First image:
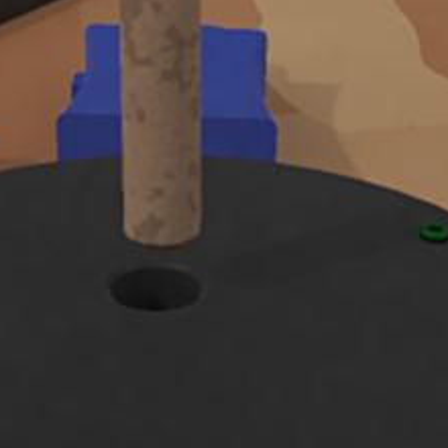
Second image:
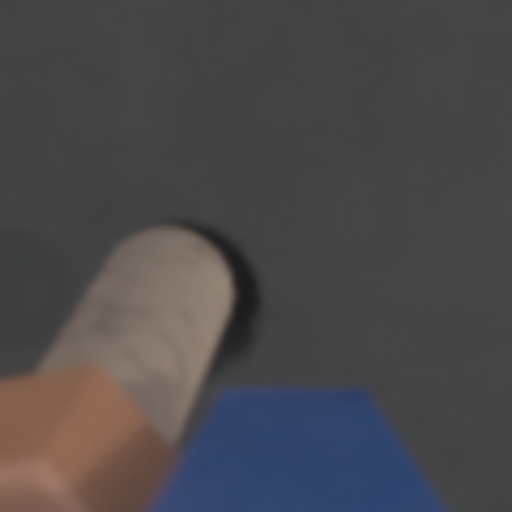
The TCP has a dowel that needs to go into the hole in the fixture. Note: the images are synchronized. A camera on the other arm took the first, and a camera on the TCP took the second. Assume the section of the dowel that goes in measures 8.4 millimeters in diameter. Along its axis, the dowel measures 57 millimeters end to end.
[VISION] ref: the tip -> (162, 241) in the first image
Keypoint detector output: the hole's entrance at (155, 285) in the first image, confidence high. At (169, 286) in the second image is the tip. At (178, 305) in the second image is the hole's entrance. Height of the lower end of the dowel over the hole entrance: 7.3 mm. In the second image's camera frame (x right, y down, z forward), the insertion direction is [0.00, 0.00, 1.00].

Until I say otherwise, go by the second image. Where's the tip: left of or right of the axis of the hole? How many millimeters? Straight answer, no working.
0.4 mm right

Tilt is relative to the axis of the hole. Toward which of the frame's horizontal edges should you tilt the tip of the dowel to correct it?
Toward the bottom edge

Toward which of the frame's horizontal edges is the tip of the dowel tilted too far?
Toward the top edge

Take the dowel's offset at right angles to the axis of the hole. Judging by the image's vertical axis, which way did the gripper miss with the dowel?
Up
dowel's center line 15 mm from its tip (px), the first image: (161, 114)
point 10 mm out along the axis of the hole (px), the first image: (156, 207)
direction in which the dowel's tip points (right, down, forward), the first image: [-0.04, 0.92, 0.40]
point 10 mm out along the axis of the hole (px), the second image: (157, 342)
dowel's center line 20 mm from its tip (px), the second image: (119, 380)
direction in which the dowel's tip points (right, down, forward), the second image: [0.00, -0.04, 1.00]
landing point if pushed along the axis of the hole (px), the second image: (184, 262)
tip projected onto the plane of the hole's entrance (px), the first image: (162, 297)

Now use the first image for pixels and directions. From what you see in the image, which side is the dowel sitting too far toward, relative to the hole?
The right

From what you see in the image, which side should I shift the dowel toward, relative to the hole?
The left
